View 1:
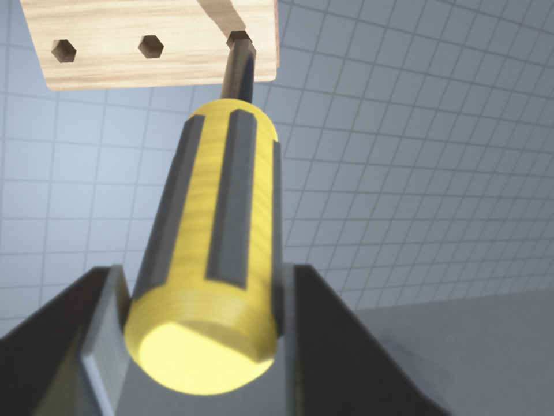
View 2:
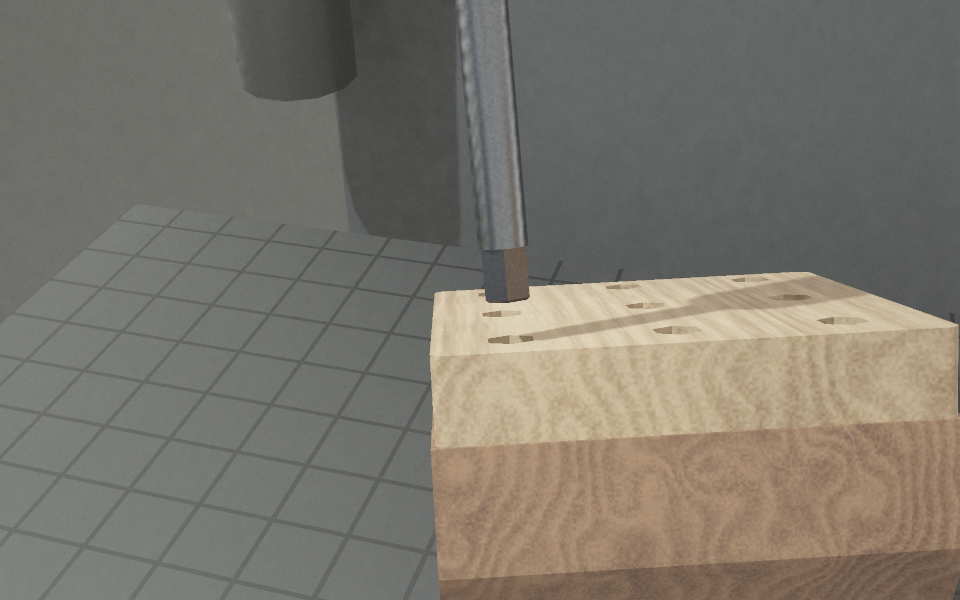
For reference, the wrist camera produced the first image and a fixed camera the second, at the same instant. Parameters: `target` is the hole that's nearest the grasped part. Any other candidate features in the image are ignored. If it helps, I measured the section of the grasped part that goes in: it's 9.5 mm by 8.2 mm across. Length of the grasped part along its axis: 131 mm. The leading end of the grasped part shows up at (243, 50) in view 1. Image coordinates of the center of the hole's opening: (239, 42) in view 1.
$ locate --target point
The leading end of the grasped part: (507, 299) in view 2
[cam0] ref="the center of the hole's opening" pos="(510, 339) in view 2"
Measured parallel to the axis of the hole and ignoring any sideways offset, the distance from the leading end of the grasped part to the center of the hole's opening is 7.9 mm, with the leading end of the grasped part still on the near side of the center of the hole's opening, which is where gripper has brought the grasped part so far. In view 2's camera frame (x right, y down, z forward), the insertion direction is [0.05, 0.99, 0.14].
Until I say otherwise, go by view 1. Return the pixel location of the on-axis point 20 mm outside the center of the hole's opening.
(235, 61)
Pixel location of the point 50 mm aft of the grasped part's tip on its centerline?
(233, 115)
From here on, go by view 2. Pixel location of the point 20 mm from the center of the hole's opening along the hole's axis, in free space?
(505, 234)
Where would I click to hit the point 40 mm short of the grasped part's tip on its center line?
(488, 82)
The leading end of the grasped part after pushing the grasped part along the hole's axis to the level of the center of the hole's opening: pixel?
(509, 341)
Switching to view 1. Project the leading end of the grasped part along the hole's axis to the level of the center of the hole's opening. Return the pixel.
(244, 43)
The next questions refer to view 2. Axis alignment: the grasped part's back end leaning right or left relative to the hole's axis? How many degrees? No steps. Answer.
Left, 2 degrees
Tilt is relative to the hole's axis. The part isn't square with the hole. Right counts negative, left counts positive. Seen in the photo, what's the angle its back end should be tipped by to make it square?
-2°
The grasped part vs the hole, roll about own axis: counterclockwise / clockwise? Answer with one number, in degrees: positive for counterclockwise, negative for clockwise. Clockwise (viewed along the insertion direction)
-2
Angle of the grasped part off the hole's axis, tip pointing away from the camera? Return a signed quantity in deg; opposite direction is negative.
+1
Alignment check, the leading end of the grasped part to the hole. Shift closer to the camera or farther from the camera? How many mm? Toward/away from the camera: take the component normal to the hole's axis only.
Farther, 1.9 mm
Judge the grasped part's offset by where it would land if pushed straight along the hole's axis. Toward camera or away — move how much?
1.9 mm away from the camera.
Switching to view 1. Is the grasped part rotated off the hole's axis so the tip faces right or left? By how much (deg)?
Left, 1 degree
